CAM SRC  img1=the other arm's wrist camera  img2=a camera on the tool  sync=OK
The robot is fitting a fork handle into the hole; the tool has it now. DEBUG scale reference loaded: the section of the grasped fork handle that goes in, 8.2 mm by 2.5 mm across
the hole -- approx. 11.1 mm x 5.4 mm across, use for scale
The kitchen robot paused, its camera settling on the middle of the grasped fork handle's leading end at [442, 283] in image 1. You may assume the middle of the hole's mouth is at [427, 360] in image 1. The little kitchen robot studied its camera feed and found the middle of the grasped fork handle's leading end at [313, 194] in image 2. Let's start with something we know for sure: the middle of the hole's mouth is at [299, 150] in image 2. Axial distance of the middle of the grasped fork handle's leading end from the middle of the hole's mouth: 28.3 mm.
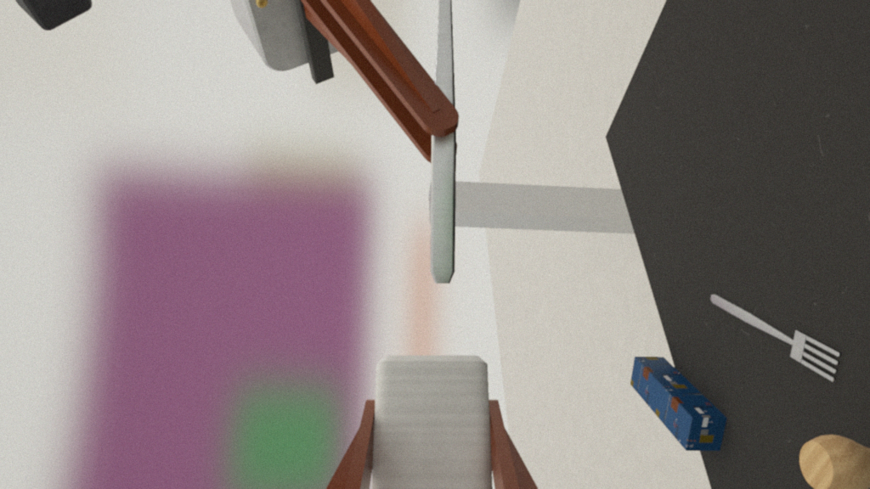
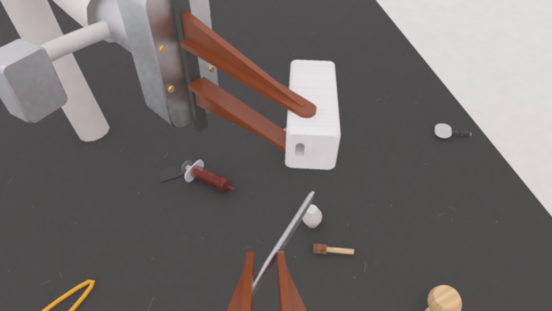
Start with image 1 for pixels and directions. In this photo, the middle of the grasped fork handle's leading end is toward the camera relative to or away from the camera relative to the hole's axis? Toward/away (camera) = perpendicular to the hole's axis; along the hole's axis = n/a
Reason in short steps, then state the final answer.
Image 1: leading end at [442, 283], hole at [427, 360]
Image 2: leading end at [313, 194], hole at [299, 150]
Let g be the gap along the axis, d the offset away from image 1's camera, and s the offset to the right in image 1
s ≈ 4.8 mm
In image 1 it looks 25.2 mm out along the axis: 0.96 g - 0.27 d = 25.2
In image 2 it looks 7.6 mm across the axis (right is positive): 1.0 d - 0.04 s = 7.6
Solving: g = 28.4 mm, d = 7.8 mm
Answer: away
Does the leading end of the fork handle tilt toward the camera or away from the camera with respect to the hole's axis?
away
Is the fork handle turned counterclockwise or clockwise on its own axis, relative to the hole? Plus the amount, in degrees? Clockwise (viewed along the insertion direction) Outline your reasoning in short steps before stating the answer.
Across its leading end, its midline runs from [434, 283] to [449, 283]
Matched to the hole, that would run from [434, 283] to [449, 283]
So it's rolled about 0°
Answer: 0°
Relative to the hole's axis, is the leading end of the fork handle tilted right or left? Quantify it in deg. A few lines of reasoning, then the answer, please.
Leading end at [442, 283]
50 mm back along its center line: [444, 132]
If it were straight, that would be at [441, 157]
The difference has a component of 1.9 px right
At about 2.87 px/mm, that's 1.9 / 2.87 = 0.7 mm
Its tail end leans asin(0.7 / 50) = 1° that way, so its leading end points left
Answer: left, 1°
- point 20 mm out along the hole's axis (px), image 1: [427, 298]
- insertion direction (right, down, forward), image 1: [0.00, 0.90, -0.44]
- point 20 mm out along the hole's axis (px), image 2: [299, 175]
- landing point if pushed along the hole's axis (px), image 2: [312, 156]
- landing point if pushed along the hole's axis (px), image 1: [443, 367]
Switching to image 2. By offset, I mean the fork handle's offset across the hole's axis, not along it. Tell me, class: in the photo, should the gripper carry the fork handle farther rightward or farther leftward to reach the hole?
It should carry it farther leftward.
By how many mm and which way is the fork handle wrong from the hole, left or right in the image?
7.5 mm right
